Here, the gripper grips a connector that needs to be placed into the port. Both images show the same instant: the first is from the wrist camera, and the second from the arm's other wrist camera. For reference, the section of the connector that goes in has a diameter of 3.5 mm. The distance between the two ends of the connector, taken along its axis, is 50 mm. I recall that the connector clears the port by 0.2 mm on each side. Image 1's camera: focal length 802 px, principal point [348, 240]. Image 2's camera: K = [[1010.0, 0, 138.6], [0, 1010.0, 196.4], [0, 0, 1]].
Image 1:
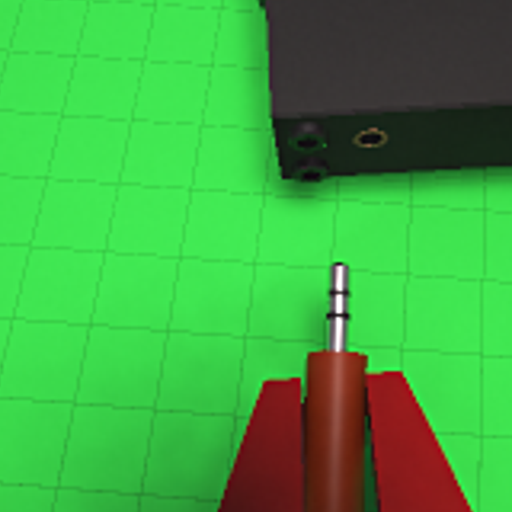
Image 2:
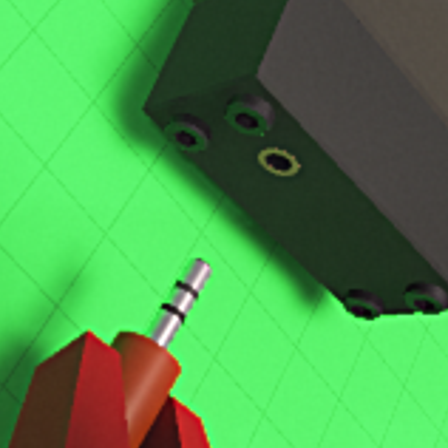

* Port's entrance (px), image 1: [370, 138]
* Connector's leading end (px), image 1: [339, 264]
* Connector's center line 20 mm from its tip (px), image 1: [335, 395]
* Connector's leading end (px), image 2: [202, 264]
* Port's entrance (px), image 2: [278, 162]
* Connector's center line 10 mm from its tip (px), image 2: [164, 326]
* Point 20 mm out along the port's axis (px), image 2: [233, 278]
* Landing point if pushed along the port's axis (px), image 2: [257, 130]
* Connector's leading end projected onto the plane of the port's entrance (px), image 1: [330, 137]

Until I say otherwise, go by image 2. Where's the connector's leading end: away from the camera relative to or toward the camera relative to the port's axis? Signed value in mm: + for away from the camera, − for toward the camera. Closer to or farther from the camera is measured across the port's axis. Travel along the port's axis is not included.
-5.2

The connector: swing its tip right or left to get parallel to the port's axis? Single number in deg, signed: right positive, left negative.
-7.7
